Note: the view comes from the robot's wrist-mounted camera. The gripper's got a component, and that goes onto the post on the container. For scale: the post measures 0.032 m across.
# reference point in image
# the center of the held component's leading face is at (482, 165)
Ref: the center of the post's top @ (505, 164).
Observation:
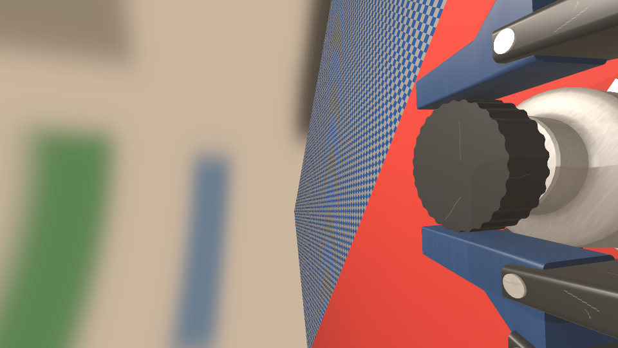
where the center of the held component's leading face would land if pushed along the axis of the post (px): (515, 167)
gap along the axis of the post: 12.1 mm
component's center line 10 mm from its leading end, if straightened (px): (453, 163)
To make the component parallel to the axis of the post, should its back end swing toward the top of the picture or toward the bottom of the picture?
up
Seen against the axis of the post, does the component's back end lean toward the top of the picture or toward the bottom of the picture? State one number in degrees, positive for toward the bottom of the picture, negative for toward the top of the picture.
6
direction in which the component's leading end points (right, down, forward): [0.98, -0.04, 0.20]
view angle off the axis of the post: 44°
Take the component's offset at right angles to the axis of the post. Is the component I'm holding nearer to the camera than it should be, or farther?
It's nearer than it should be.
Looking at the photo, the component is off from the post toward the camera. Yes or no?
Yes
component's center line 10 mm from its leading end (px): (453, 166)
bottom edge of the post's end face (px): (498, 210)
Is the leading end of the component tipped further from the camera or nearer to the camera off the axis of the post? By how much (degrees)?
further, 1°
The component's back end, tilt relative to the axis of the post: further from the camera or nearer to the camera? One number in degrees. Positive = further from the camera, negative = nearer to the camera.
-1
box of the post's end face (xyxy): [469, 116, 555, 211]
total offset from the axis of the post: 3.9 mm
